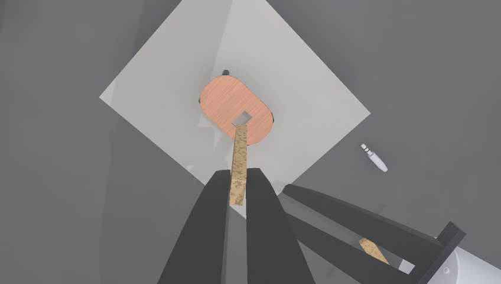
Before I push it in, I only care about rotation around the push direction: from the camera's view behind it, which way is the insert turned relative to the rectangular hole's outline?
Counterclockwise

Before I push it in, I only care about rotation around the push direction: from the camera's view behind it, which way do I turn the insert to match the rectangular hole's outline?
Clockwise

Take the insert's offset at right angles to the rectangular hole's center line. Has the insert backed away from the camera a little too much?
Yes

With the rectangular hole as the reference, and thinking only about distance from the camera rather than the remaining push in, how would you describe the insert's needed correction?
Closer to the camera

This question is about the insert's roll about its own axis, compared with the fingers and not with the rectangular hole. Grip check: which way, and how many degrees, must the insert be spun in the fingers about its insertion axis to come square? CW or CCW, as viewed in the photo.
CCW 12°

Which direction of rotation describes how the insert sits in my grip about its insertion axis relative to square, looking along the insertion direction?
Clockwise

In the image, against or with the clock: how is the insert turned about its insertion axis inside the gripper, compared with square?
with the clock
